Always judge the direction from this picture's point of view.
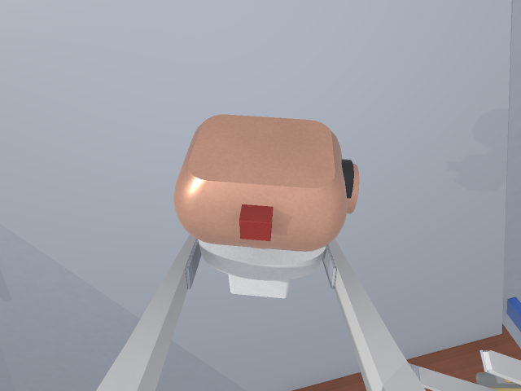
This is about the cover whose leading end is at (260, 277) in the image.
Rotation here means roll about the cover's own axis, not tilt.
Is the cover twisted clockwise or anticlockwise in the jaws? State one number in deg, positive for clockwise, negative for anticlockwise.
+5
